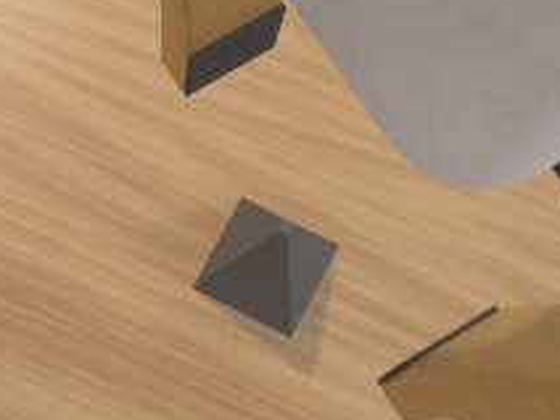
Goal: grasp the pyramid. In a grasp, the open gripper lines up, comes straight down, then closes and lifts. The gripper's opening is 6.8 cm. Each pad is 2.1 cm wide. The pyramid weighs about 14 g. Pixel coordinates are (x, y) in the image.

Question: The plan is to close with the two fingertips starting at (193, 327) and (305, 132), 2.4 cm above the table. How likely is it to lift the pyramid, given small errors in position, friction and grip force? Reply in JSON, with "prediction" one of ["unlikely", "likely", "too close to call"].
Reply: {"prediction": "likely"}
